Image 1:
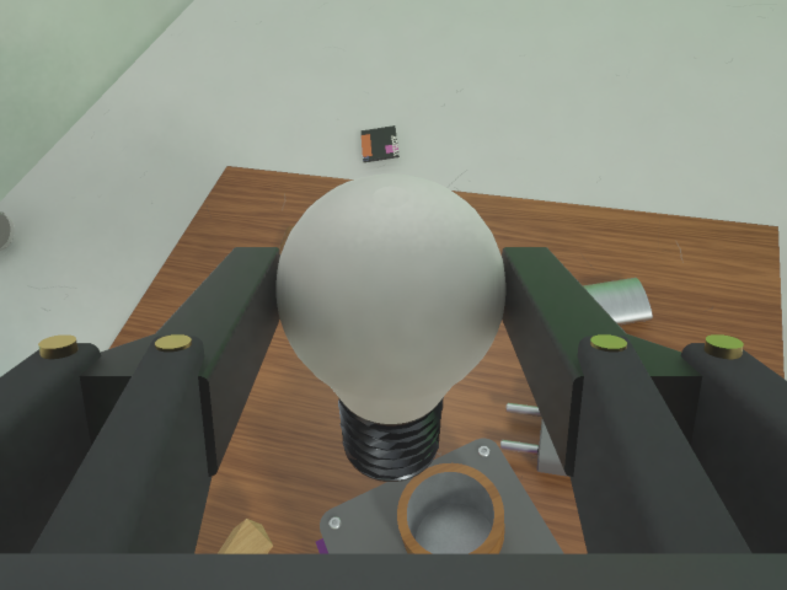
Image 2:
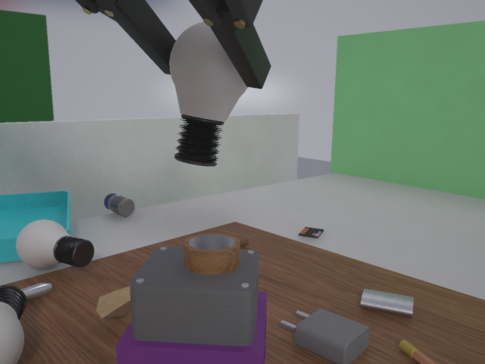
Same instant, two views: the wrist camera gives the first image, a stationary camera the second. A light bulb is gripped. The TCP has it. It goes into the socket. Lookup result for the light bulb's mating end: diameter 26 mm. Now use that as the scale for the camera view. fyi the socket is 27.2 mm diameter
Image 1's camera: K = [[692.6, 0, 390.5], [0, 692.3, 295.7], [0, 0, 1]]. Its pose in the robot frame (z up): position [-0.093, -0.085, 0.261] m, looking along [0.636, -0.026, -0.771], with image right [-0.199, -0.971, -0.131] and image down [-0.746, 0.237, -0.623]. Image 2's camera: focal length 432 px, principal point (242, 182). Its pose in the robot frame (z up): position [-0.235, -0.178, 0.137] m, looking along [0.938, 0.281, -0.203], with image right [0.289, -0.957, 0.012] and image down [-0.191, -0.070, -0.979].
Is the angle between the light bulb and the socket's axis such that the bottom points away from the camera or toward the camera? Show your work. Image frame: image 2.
If it were straight, the light bulb would be seen about 81° from end-on
It's seen about 82° from end-on
Its rear end leans 82 - 81 = 1° away from the camera, so its bottom points toward the camera
Answer: toward
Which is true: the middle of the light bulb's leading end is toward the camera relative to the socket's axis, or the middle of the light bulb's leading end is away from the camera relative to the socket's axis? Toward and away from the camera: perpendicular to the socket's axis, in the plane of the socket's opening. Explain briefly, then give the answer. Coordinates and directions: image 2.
Image 2: bottom at (195, 162), socket at (212, 242)
Image 1: bottom at (390, 441), socket at (450, 512)
Let g be the gap along the axis, d the offset away from image 2's camera, and s the offset to the right in image 2
s ≈ -9.3 mm
In image 2 it looks 46.1 mm out along the axis: 0.94 g + 0.34 d + 0.01 s = 46.1
In image 1 it looks 20.0 mm out along the axis: 0.37 g + 0.83 d + 0.42 s = 20.0
Solving: g = 46.2 mm, d = 8.2 mm
Answer: away
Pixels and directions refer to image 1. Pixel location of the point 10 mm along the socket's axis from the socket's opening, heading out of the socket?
(447, 500)
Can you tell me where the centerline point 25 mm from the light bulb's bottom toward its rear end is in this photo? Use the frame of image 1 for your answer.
(390, 381)
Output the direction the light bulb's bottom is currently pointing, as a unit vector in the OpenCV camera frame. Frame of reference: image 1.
[0.00, 0.72, 0.70]
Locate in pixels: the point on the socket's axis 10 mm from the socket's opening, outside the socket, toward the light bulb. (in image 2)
(212, 225)
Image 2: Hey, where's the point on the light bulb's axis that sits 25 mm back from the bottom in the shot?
(202, 119)
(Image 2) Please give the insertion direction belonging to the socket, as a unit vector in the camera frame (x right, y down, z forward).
[-0.01, 0.98, 0.20]
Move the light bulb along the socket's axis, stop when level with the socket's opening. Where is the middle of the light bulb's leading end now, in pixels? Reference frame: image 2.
(196, 237)
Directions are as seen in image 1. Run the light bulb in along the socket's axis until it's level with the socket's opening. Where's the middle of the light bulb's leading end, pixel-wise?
(410, 508)
